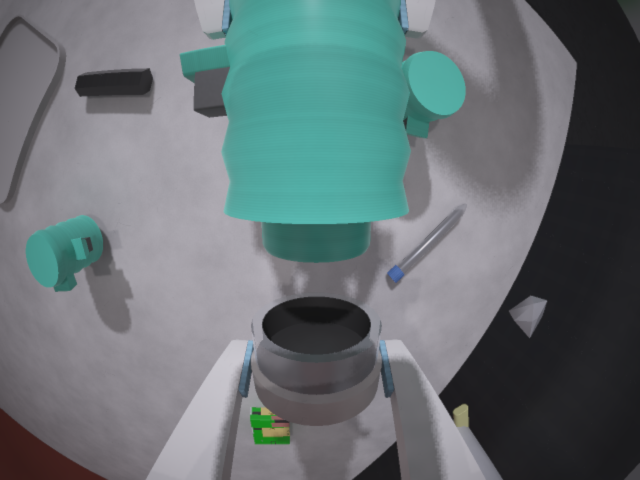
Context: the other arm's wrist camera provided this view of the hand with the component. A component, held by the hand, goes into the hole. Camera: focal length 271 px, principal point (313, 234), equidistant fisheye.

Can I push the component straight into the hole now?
Yes. It's lined up and straight, so slide it straight in.
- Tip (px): (316, 245)
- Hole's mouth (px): (316, 320)
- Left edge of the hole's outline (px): (262, 319)
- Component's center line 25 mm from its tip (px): (316, 142)
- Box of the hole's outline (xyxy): [261, 296, 370, 354]
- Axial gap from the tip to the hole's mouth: 22 mm
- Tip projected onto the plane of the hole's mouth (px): (316, 320)
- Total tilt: 0°
